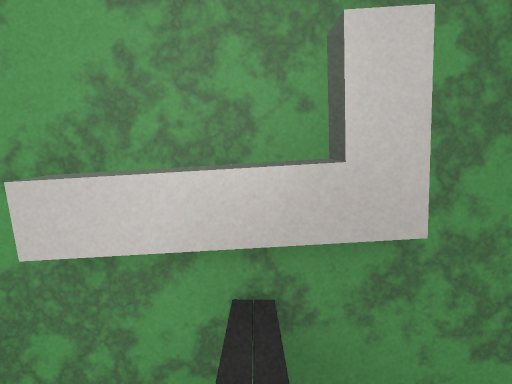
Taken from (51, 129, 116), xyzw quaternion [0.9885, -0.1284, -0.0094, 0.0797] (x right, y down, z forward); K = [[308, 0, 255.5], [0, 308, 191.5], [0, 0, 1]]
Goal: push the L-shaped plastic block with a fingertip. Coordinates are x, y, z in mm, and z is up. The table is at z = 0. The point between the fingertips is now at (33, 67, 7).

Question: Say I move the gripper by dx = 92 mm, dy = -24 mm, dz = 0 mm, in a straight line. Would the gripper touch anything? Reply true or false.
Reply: false

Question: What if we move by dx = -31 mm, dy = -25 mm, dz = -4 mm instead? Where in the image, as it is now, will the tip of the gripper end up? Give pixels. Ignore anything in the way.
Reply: (195, 381)

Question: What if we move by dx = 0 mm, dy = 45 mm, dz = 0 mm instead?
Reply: (221, 202)

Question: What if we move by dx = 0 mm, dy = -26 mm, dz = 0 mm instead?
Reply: (270, 372)

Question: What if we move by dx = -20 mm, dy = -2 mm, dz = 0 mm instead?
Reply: (203, 329)
